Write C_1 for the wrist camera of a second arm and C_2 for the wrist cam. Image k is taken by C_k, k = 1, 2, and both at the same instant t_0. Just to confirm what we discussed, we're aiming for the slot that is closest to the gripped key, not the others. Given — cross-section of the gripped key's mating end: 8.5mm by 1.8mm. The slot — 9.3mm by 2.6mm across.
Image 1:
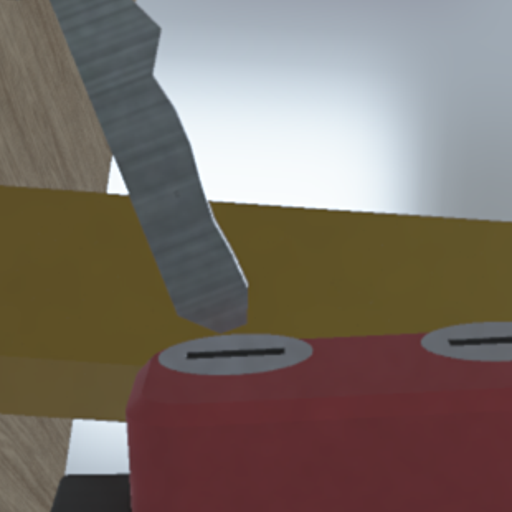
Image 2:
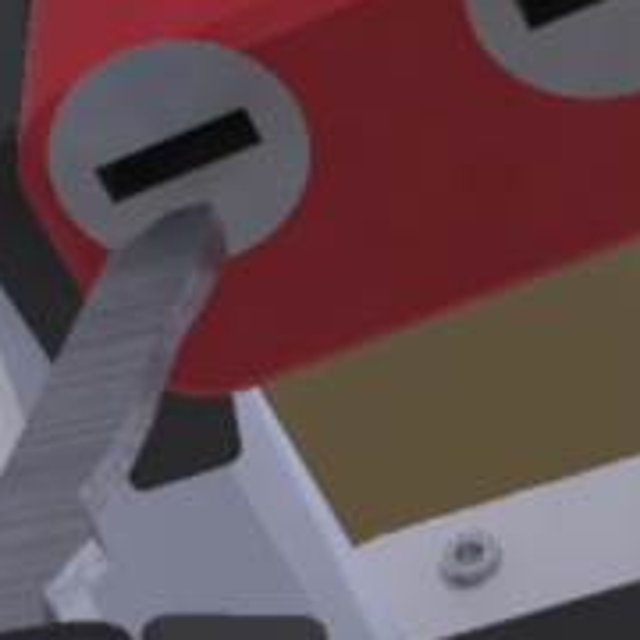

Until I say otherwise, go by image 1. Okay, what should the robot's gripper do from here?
Tilt the gripped key's back end 18.3 degrees right, pivoting on its tip. Shift the gripped key 2.4 mm away from the camera. Then guide it straight in.
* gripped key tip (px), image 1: (233, 326)
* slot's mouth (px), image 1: (235, 353)
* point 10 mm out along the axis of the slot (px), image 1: (230, 249)
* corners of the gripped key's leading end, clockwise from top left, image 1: (220, 329), (246, 319), (246, 323), (220, 333)
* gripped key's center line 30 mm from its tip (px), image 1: (109, 16)
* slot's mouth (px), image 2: (178, 155)
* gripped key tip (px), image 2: (196, 218)
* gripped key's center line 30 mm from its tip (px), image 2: (19, 598)
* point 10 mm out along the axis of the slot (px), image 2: (177, 251)
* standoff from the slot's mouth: 3.2 mm
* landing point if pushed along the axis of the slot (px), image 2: (196, 188)
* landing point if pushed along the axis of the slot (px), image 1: (235, 360)
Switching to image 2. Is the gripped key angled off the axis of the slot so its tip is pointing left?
no
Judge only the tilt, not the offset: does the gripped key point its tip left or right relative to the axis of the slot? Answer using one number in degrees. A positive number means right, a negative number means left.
16.6
